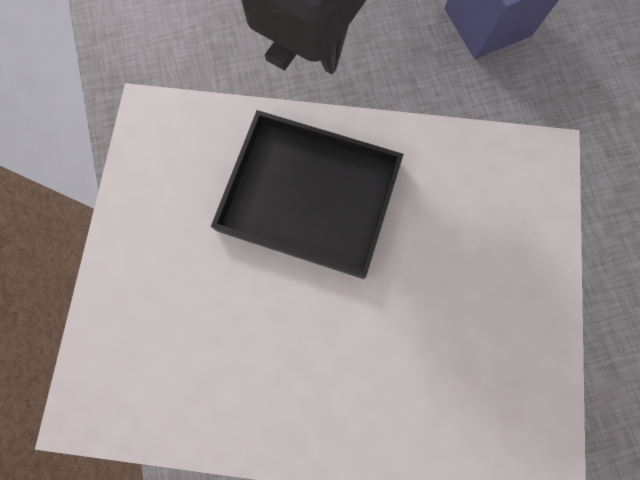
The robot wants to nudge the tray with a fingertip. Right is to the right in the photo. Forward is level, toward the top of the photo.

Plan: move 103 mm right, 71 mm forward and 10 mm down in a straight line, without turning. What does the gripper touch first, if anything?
Nothing
